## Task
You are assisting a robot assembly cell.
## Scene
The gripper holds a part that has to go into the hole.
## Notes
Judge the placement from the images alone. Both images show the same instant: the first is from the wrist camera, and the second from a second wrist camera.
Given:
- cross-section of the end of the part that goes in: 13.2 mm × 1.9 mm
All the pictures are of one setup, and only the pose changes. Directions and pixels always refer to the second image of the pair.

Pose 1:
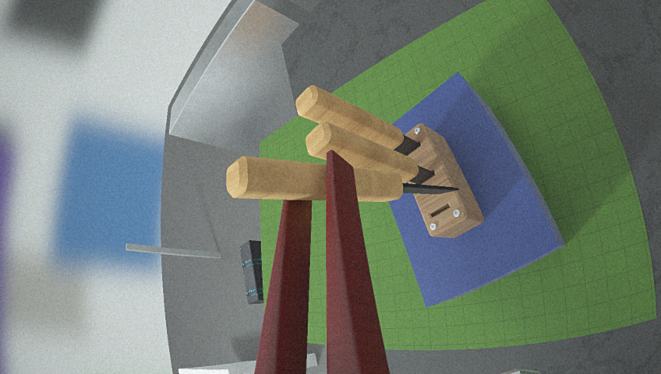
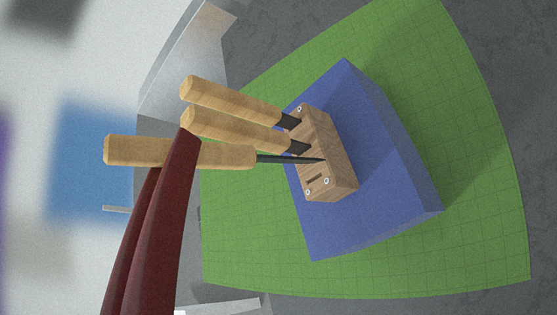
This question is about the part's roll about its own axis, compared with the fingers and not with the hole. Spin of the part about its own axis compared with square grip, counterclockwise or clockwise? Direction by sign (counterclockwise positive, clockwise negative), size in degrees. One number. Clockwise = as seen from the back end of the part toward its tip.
-20.0
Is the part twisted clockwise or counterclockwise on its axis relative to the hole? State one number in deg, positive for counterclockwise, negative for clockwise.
-20.7
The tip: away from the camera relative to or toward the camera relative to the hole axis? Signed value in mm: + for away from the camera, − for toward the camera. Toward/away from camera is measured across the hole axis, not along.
-10
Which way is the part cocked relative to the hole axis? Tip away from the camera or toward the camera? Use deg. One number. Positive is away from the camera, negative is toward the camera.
-4.6
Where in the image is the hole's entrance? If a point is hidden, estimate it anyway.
[313, 178]

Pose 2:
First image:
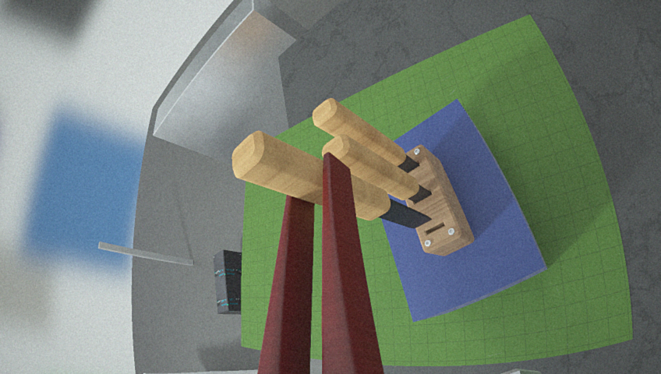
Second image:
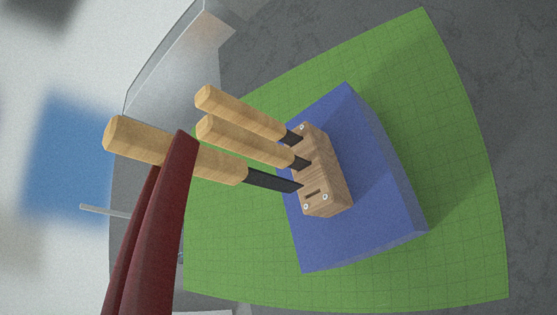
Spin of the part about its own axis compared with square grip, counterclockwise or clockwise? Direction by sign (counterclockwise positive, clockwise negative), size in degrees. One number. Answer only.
0.0
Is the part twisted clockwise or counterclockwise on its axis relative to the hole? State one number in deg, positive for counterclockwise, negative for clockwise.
0.0
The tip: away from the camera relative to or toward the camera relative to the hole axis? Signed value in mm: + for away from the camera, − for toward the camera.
0
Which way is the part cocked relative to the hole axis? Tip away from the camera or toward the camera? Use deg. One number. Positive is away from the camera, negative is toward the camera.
0.0
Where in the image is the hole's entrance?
[312, 193]

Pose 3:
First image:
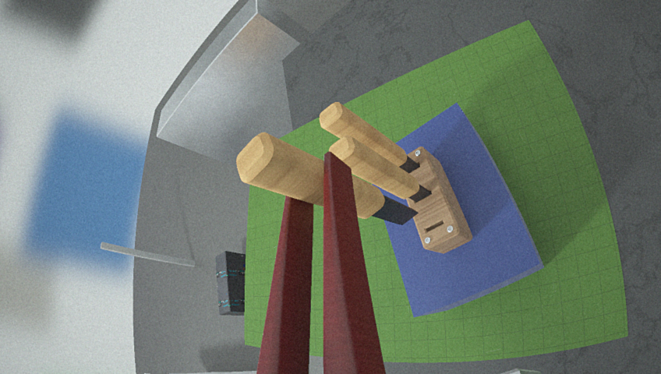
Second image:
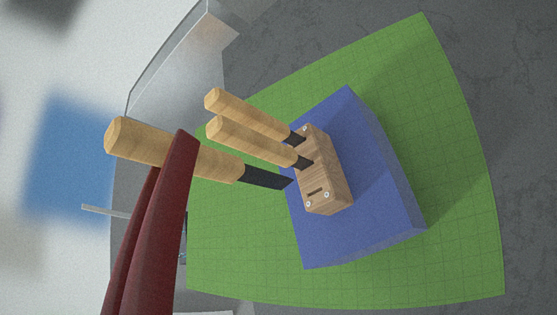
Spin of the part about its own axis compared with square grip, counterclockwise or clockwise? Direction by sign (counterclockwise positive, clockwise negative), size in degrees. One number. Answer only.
10.3
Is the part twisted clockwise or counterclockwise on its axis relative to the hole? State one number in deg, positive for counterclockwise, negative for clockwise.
10.5
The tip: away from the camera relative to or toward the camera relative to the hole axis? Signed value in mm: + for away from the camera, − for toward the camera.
5
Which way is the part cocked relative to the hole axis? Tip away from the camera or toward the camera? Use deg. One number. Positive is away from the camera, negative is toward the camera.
6.2
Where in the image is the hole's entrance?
[314, 191]
